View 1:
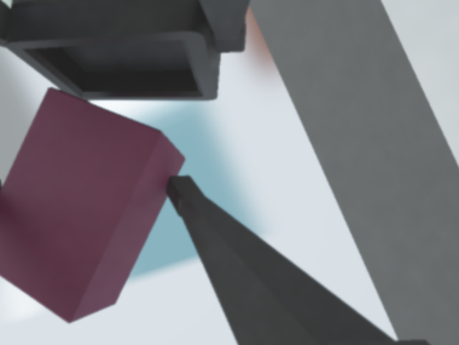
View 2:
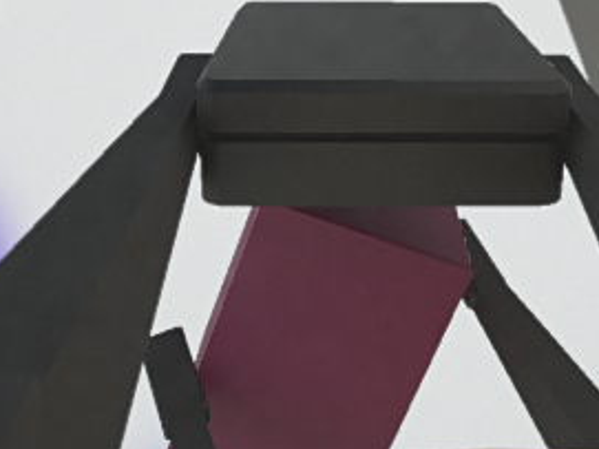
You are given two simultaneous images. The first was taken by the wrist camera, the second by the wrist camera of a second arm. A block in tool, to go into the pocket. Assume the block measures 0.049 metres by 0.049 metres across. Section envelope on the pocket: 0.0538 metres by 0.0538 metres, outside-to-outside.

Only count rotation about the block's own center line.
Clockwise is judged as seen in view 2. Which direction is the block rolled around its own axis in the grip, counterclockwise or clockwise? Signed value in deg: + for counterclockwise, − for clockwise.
-29
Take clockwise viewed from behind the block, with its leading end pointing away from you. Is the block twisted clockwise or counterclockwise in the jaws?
Counterclockwise
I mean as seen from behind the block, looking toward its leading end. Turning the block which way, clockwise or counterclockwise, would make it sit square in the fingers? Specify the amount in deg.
Clockwise, 29°
